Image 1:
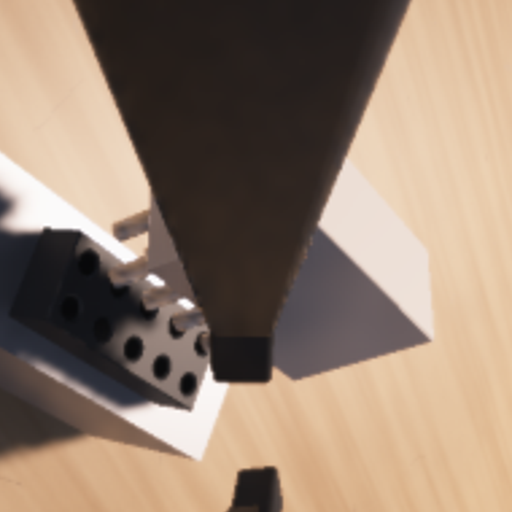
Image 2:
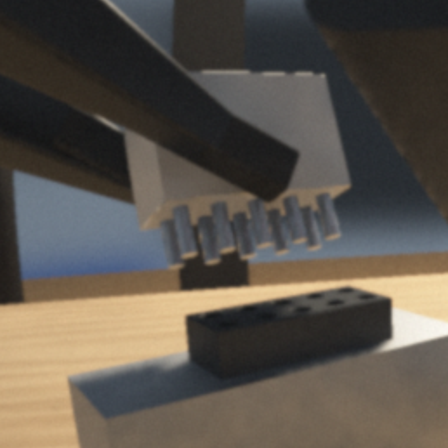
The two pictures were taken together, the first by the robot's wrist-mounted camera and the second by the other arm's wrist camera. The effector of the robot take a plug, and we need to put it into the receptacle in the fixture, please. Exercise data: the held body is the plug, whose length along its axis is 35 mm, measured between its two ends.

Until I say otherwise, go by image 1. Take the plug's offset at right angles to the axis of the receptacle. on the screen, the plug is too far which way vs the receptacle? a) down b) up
b
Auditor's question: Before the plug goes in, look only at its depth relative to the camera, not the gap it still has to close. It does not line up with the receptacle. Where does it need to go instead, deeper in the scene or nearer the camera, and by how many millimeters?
Deeper in the scene, 4 mm
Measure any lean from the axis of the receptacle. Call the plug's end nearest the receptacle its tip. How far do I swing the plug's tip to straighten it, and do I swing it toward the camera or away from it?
9°, away from the camera
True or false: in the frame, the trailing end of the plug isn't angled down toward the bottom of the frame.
True
